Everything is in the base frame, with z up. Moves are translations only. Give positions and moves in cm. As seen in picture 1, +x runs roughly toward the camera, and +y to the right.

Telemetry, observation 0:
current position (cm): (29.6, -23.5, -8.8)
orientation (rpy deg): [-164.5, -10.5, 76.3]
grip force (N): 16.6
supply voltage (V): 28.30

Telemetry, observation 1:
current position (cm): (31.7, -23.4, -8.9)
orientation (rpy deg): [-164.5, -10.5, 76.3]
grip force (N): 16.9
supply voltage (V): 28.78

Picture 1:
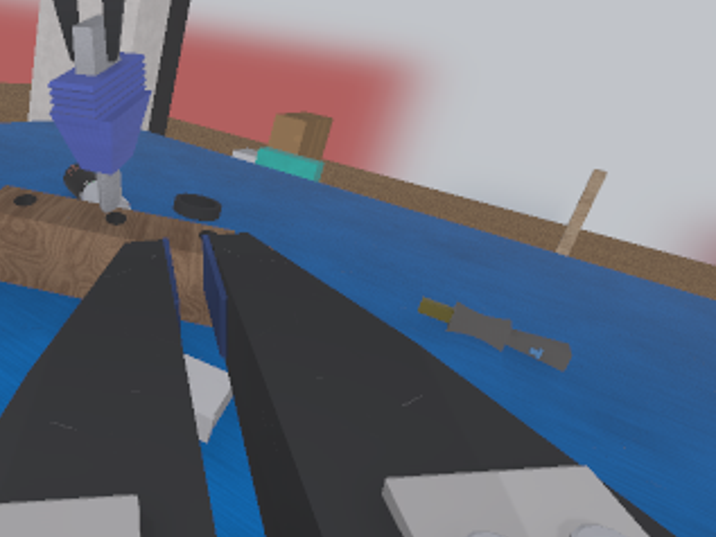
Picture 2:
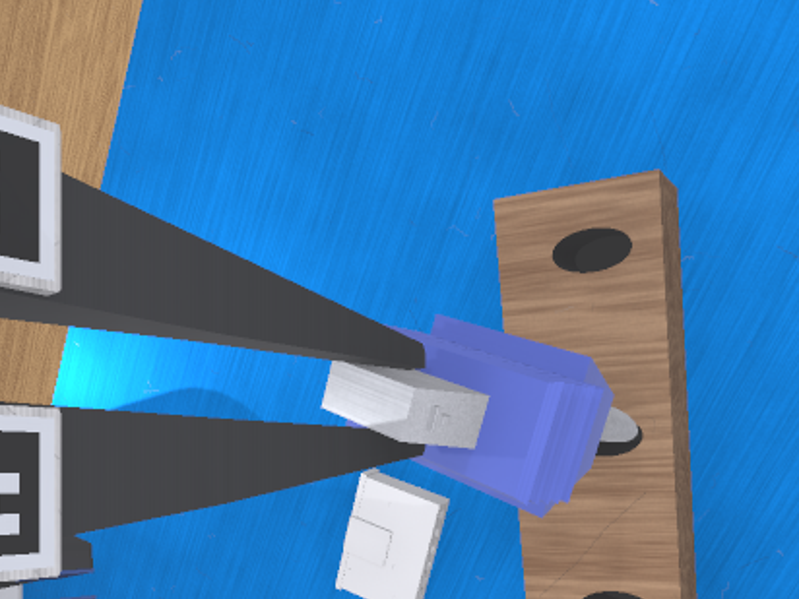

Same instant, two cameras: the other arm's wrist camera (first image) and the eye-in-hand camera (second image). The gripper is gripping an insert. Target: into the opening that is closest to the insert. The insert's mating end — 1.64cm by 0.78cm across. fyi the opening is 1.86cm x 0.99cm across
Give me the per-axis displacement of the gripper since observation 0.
(2.1, 0.1, -0.1)
